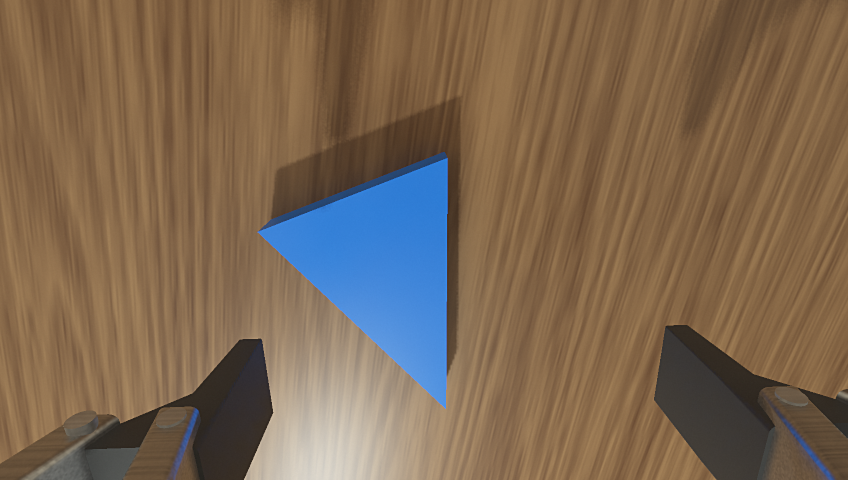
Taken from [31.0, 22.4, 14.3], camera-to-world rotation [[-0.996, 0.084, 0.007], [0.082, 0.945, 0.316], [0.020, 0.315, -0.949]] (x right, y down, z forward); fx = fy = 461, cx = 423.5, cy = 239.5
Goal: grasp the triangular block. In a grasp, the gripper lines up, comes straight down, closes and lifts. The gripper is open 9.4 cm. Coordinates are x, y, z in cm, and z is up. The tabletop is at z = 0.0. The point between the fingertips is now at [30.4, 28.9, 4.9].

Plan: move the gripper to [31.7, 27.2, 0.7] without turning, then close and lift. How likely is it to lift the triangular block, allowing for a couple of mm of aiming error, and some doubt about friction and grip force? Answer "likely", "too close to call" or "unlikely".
likely

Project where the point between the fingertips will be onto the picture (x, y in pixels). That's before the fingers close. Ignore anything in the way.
[405, 248]

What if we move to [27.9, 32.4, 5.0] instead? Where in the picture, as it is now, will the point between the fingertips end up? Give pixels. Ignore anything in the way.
[566, 479]

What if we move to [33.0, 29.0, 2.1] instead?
[366, 326]

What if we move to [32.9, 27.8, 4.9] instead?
[355, 338]

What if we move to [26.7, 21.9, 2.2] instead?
[586, 51]

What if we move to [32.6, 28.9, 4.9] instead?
[371, 378]

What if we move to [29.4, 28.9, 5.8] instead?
[512, 391]

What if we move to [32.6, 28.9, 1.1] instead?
[383, 307]

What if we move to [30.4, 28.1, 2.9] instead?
[455, 302]
